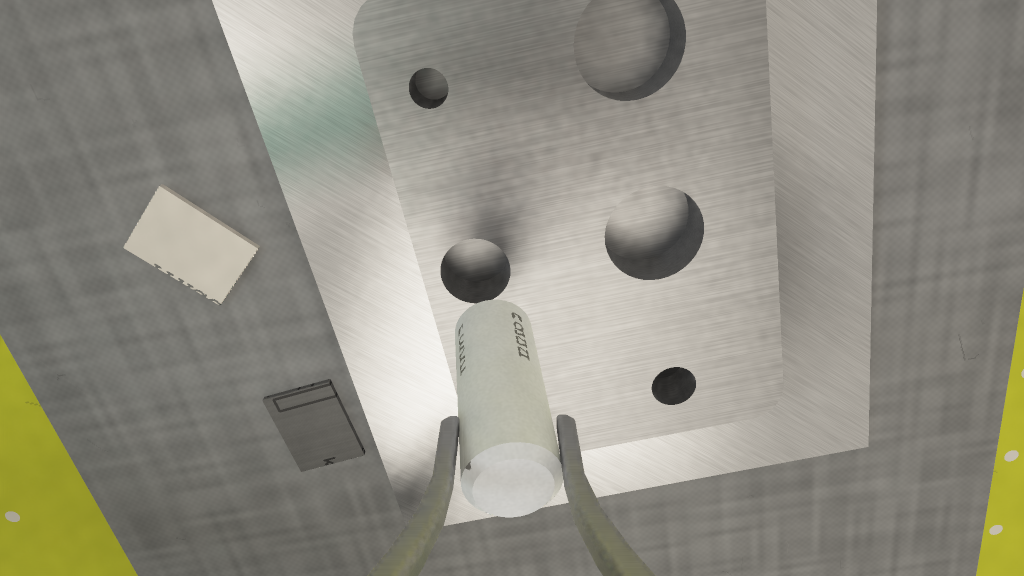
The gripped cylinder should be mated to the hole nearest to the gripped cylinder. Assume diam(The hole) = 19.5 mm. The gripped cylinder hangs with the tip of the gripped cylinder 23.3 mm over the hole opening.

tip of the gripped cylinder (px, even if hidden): x=492, y=327
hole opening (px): x=475, y=271
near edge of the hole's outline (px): x=475, y=238
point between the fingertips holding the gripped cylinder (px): x=508, y=421
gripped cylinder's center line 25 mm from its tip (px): x=501, y=392
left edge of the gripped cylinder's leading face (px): x=462, y=328
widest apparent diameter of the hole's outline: 70 px
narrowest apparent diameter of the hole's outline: 64 px
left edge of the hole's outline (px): x=440, y=271
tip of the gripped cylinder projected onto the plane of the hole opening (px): x=492, y=289
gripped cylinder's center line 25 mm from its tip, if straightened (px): x=493, y=382

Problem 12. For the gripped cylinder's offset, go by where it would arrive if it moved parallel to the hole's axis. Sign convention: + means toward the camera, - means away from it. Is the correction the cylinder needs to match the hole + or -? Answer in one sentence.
The correction is +.

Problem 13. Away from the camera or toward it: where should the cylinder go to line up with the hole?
Toward it

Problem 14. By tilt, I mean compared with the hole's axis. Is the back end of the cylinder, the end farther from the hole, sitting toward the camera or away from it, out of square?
Away from it

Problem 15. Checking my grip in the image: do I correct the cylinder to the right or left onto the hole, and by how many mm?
Left, 4.8 mm

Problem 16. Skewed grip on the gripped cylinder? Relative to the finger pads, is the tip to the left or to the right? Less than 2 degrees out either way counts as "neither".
left
